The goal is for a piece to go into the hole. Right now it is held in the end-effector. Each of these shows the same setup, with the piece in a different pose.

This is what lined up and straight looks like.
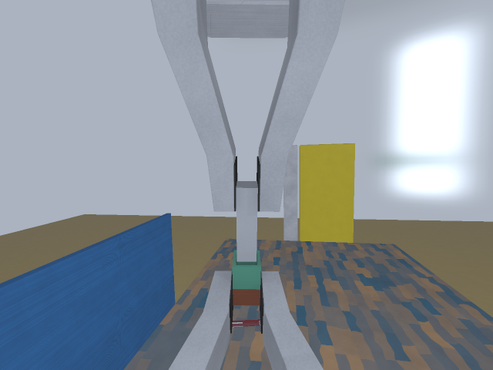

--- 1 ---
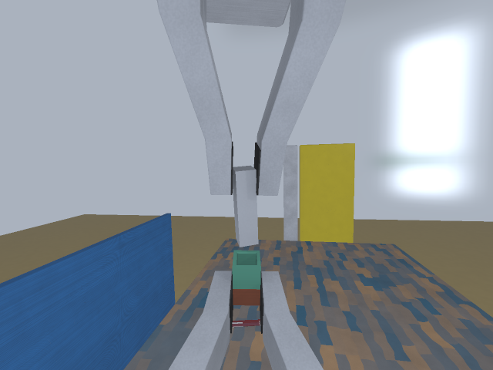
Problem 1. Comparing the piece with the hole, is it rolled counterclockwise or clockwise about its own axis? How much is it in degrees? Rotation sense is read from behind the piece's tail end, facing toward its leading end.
counterclockwise, 14 degrees

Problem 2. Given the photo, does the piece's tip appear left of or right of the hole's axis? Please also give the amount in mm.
0.0 mm

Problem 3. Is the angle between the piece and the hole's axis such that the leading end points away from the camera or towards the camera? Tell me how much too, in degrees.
towards, 2 degrees
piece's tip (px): (246, 240)
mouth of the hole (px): (246, 258)

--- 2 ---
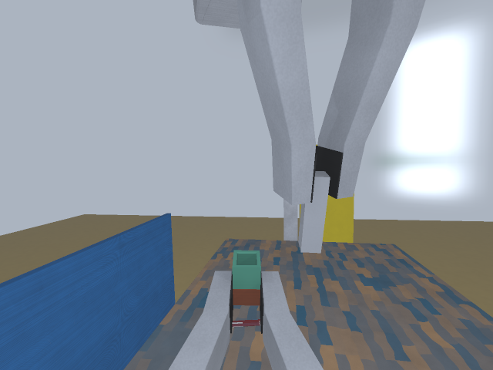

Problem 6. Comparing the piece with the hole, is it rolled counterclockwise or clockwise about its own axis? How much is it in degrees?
clockwise, 4 degrees

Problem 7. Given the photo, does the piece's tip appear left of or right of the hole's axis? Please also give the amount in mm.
right, 30.8 mm

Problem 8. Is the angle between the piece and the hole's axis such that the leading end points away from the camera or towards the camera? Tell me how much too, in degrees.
0 degrees
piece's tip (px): (309, 247)
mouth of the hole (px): (246, 258)

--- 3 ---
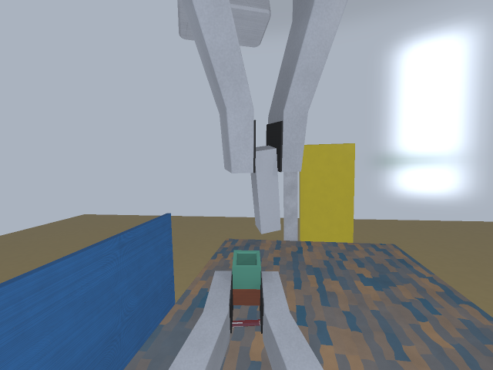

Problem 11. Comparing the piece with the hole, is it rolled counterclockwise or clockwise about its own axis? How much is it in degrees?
counterclockwise, 14 degrees

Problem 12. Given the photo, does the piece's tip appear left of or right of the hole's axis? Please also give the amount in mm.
right, 10.1 mm

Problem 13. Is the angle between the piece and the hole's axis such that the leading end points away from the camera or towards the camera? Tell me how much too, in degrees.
0 degrees
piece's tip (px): (267, 227)
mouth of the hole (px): (246, 258)

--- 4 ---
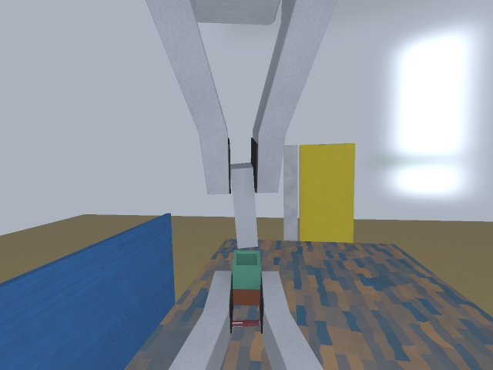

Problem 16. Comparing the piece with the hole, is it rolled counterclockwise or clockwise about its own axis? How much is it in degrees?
counterclockwise, 5 degrees

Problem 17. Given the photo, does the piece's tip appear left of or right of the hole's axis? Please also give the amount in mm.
right, 0.1 mm

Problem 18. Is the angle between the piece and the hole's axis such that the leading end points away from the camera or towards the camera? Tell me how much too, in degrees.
0 degrees
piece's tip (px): (247, 242)
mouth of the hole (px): (246, 258)

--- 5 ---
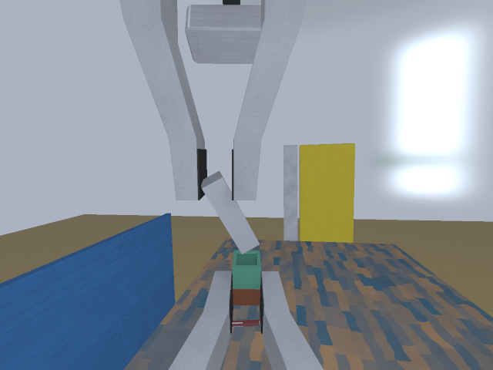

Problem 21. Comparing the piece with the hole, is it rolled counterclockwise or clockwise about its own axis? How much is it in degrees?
counterclockwise, 14 degrees

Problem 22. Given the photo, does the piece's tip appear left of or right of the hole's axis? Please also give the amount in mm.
right, 0.8 mm

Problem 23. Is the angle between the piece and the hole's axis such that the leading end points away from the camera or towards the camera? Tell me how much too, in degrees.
away, 8 degrees
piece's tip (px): (248, 243)
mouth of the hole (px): (246, 258)

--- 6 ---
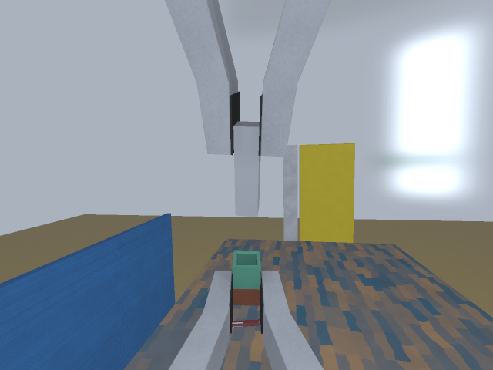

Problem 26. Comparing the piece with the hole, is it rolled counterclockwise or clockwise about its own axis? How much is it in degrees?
clockwise, 7 degrees

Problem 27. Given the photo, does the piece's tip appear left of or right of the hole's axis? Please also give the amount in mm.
right, 0.4 mm

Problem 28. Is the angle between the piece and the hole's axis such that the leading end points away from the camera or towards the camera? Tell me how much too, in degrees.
away, 7 degrees
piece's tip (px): (247, 210)
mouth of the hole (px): (246, 258)
